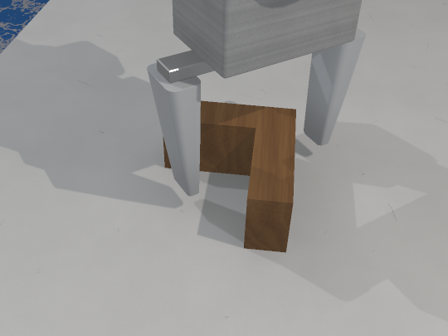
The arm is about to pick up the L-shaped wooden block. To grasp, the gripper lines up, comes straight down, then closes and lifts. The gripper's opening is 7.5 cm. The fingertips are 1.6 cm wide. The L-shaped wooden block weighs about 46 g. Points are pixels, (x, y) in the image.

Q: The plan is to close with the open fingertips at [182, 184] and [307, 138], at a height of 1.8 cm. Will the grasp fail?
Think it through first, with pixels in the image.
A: Way in: clear.
The fingers overlap it by 1.4 cm from their tips.
Width at the pads: 2.9 cm
Once gripped, the pads press on it about 10° from head-on.
Weight: about 46 g
Center of mass: [246, 159], 1.4 cm horizontally from the middle of where it's gripped
The pads can hold that.
Answer: No.
